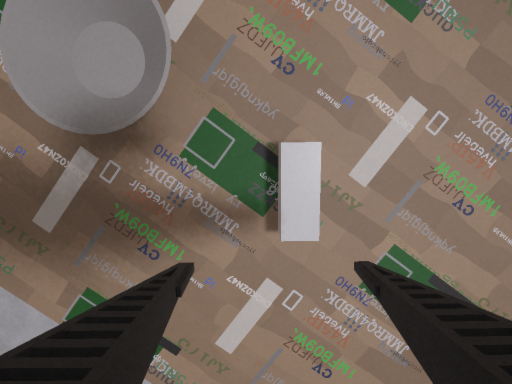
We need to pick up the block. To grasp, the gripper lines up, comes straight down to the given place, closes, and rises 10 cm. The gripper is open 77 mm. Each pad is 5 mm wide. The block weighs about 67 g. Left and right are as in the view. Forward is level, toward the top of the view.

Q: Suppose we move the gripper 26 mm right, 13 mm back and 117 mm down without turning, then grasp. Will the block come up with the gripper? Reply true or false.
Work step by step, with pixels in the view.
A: Open fingertips: (252, 227) and (340, 226)
Their height above the table: 10 mm
Way in: clear.
The fingers overlap it by 20 mm from their tips.
Width at the pads: 30 mm
Once gripped, the pads press on it head-on.
Weight: about 67 g
Center of mass: (298, 190), 33 mm horizontally from the middle of where it's gripped
The pads can hold that.
Answer: true

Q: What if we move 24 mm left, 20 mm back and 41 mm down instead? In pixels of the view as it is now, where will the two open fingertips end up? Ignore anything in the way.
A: (170, 270) and (293, 269)

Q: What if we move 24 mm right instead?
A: (243, 266) and (402, 265)

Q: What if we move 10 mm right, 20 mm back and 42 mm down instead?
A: (224, 269) and (346, 269)

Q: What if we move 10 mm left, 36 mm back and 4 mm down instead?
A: (178, 330) and (327, 329)

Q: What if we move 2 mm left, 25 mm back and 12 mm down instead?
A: (195, 301) and (340, 300)

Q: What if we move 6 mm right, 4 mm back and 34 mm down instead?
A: (215, 251) and (345, 250)

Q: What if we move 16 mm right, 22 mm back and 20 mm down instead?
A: (231, 290) and (368, 289)

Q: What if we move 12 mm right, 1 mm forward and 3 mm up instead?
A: (218, 268) and (381, 267)
